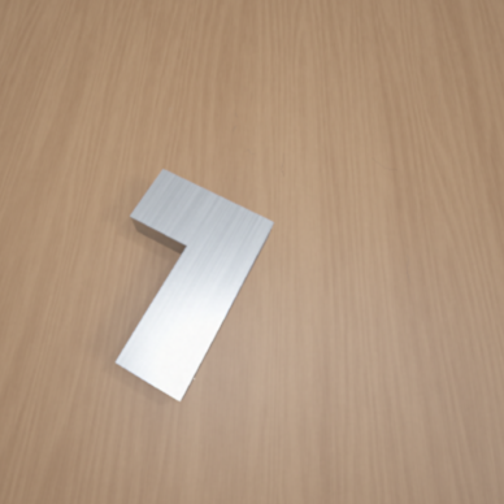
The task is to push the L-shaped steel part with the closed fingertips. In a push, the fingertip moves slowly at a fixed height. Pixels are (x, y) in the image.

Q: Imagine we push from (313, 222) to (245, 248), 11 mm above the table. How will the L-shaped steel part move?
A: It slides, and turns counterclockwise by about 15° (seen from above).
